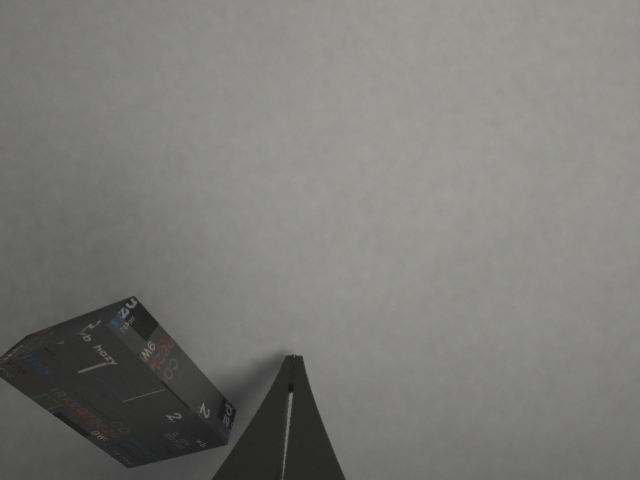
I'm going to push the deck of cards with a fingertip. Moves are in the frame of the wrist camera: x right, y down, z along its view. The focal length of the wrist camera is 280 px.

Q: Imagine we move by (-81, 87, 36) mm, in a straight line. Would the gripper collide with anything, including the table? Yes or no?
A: Yes

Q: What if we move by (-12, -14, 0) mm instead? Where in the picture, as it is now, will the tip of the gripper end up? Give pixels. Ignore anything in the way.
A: (269, 328)
